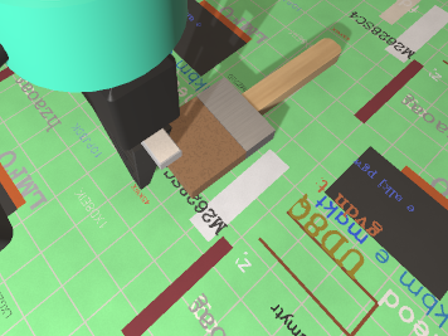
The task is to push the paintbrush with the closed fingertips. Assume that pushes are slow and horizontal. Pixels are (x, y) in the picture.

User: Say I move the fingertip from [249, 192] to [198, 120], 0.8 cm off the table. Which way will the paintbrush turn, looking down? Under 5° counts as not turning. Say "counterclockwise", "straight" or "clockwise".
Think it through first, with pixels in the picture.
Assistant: In the picture, it goes mostly up.
The center of mass is at [240, 112].
The push's line passes left of the center of mass.
Pushing up, left of the center of mass, turns it clockwise.
Answer: clockwise
